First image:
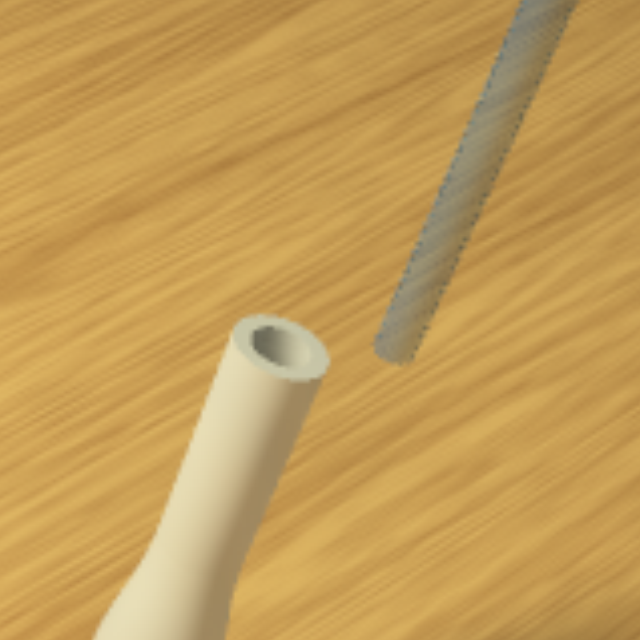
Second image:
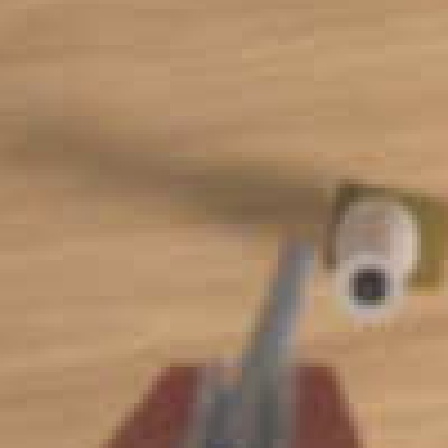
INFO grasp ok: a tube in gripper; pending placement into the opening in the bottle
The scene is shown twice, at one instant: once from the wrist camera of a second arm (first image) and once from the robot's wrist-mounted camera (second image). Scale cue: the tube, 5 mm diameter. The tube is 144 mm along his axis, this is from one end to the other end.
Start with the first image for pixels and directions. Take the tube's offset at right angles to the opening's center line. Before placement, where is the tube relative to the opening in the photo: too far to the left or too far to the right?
It's too far to the right.
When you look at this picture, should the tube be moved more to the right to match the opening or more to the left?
left
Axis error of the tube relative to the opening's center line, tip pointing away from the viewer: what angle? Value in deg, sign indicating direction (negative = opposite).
2
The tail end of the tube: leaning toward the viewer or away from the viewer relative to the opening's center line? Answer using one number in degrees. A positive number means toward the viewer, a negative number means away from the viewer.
2
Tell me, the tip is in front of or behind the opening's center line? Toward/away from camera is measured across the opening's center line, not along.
behind
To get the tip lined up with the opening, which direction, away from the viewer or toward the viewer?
toward
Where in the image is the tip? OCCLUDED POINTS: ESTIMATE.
[393, 351]
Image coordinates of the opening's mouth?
[281, 347]
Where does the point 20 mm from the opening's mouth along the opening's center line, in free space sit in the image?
[342, 195]
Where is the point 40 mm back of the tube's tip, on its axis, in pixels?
[533, 36]
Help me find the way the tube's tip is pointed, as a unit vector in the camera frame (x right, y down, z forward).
[-0.29, 0.64, 0.72]
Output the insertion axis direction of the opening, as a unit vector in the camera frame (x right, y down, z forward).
[-0.31, 0.66, 0.69]
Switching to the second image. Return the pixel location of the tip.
[296, 255]
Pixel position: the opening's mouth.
[369, 286]
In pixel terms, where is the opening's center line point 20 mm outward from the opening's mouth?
[366, 305]
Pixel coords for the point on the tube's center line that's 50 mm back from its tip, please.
[284, 297]
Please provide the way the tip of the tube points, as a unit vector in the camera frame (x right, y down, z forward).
[0.03, -0.08, 1.00]
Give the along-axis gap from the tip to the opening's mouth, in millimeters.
1 mm
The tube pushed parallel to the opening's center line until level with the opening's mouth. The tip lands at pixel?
[297, 254]
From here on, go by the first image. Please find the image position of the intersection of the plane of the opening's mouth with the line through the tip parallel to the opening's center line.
[389, 361]
